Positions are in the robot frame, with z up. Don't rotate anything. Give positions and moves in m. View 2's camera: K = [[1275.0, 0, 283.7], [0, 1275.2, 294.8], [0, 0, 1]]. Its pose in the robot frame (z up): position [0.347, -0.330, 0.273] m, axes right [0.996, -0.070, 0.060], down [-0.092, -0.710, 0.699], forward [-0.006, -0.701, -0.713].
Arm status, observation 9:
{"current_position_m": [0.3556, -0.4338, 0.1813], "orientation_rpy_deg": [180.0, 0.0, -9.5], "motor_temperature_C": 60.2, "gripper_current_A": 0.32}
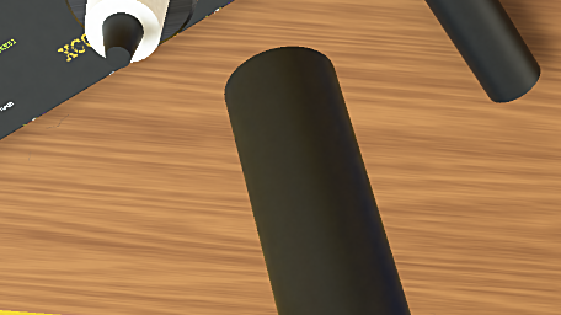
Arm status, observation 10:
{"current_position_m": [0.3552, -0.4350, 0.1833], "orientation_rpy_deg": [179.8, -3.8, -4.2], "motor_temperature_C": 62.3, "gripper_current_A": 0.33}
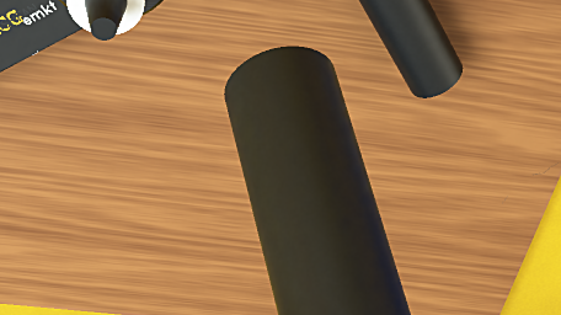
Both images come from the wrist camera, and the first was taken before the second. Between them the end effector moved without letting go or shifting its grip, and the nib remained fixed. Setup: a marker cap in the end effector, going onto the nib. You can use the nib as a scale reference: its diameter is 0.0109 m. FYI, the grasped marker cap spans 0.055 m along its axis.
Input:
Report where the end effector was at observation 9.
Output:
[0.3556, -0.4338, 0.1813]
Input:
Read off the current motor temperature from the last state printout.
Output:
62.3 C
